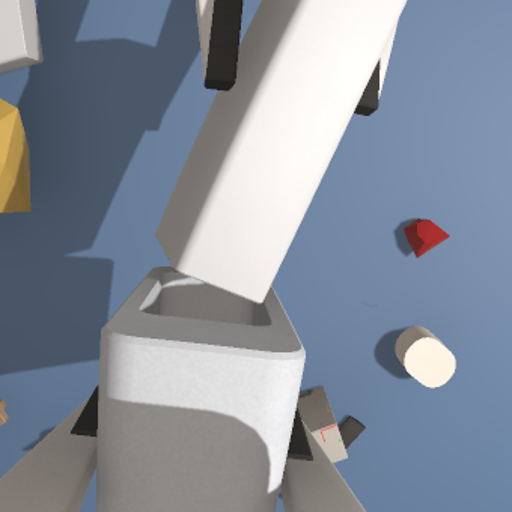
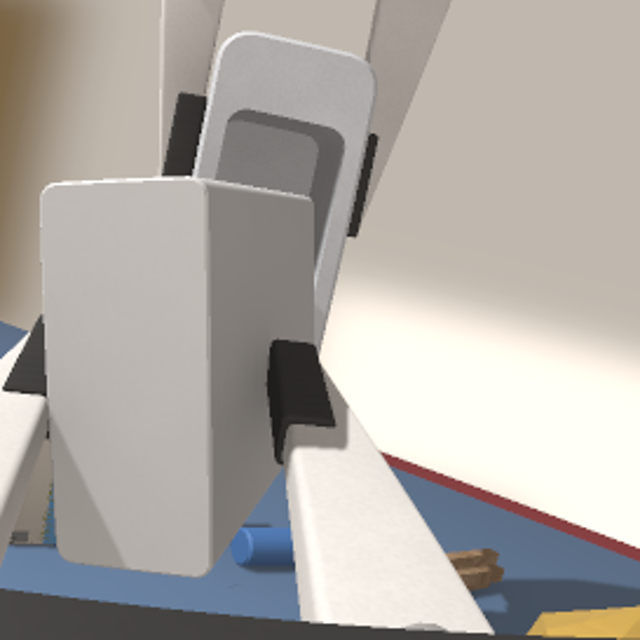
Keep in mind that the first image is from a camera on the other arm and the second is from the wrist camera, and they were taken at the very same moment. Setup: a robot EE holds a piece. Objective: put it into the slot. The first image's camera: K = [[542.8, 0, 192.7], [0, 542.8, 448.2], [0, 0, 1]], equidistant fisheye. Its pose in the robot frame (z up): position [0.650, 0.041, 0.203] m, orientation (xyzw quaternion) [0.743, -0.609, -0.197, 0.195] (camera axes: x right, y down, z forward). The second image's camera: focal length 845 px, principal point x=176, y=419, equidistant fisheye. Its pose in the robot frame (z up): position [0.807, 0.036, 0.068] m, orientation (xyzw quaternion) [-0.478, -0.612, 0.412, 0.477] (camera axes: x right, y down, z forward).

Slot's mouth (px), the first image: x=208, y=293
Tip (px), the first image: x=201, y=264
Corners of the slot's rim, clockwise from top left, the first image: x=164, y=271, x=256, y=281, x=274, y=328, x=136, y=313
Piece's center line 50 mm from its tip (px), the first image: x=276, y=100
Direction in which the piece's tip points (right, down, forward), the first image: [-0.39, 0.81, 0.43]
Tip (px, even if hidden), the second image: x=264, y=313
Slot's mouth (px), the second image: x=264, y=240
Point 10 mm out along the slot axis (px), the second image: x=268, y=244
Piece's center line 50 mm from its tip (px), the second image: x=201, y=345
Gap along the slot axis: 4.8 mm
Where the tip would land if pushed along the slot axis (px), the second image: x=262, y=310
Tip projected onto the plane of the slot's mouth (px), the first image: x=199, y=281

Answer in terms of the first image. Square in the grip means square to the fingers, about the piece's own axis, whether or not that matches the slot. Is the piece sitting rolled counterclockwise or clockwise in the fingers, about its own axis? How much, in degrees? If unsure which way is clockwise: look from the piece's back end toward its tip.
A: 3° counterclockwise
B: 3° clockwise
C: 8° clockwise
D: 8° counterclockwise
D

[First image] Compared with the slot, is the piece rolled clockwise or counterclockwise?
Counterclockwise

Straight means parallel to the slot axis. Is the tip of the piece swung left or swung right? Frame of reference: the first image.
It's swung left.

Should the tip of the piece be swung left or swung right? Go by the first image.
It should be swung right.

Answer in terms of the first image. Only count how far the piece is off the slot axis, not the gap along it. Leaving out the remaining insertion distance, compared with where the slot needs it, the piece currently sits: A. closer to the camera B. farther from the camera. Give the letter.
B

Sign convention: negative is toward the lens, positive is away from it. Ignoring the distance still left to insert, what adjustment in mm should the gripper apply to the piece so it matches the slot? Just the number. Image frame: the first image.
-15.9

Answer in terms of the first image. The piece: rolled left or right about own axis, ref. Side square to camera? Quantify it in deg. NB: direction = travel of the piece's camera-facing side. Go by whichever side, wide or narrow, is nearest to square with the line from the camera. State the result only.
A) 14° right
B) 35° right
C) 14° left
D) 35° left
A

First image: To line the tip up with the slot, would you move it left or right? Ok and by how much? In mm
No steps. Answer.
Right, 2.7 mm

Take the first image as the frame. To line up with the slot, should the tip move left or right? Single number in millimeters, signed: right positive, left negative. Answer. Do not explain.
2.7

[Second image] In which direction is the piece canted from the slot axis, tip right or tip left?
Right

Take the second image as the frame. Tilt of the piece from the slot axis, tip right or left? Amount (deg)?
Right, 17°
